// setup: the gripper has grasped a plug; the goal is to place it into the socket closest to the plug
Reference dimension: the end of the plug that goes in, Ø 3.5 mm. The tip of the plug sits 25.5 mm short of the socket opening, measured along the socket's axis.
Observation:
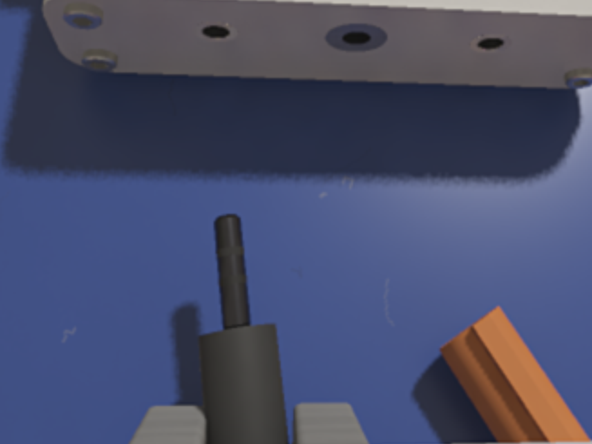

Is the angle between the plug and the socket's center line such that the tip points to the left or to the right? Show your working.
Tip at (226, 216)
20 mm back along its center line: (242, 383)
If it were straight, that would be at (216, 385)
The difference has a component of 26.3 px to the right
At about 8.56 px/mm, that's 26.3 / 8.56 = 3.1 mm
Its back end leans asin(3.1 / 20) = 9° that way, so its tip points to the left
So: Left
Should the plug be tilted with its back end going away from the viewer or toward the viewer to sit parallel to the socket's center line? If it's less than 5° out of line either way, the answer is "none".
none
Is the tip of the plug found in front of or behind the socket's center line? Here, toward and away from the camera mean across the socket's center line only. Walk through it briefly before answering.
Tip at (226, 216), socket at (215, 31)
Gap along the axis ≈ 25.5 mm
Pushed straight in, it lands at (237, 39)
Its miss has a component of 5.9 px away from the viewer
Scale that way ≈ 3.2 px/mm
Offset = 5.9 / 3.2 = 1.8 mm
So: Behind
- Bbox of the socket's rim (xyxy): [201, 25, 230, 38]
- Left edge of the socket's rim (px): (201, 30)
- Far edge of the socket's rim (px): (215, 38)
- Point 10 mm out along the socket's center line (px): (210, 97)
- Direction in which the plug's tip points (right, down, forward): [-0.16, -0.91, 0.38]
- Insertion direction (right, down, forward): [-0.02, -0.89, 0.46]
